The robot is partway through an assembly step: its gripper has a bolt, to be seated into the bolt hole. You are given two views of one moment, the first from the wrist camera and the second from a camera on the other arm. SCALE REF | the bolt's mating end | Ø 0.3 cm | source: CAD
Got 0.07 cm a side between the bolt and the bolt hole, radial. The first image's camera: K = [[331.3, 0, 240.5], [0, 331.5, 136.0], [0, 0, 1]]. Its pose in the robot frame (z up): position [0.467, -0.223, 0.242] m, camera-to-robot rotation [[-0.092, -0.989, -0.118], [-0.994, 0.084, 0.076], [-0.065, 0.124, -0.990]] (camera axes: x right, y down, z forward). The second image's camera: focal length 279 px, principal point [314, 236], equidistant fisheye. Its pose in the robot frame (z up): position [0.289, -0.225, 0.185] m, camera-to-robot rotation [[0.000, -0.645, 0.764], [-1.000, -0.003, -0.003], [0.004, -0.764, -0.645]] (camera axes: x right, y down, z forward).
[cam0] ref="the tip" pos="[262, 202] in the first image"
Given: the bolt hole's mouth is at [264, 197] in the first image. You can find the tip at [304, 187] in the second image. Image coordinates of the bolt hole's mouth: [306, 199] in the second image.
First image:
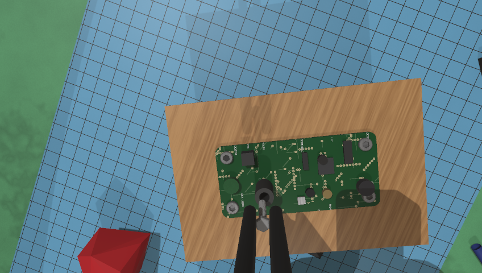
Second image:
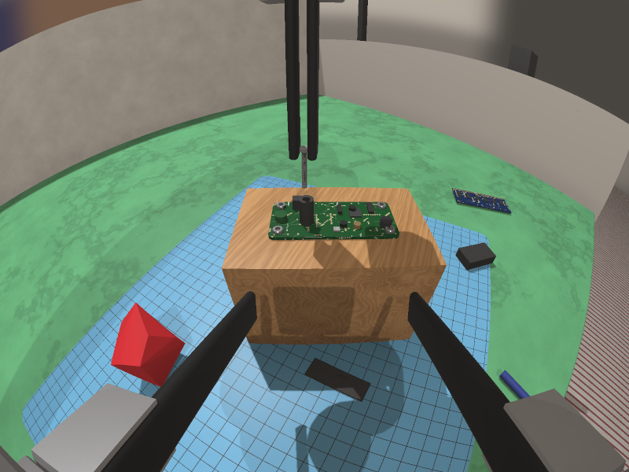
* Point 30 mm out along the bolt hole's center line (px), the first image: [264, 223]
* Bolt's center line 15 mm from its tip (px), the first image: [262, 215]
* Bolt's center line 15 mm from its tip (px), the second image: [304, 162]
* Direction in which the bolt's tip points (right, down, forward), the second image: [-0.02, 0.76, 0.65]
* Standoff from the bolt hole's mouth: 0.75 cm
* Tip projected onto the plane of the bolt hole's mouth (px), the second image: [304, 198]
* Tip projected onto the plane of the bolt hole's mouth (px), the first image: [262, 197]

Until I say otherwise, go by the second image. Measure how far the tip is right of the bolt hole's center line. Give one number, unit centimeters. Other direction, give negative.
-0.09

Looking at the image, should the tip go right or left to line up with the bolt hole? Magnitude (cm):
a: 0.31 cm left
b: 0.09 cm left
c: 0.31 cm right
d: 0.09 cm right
d
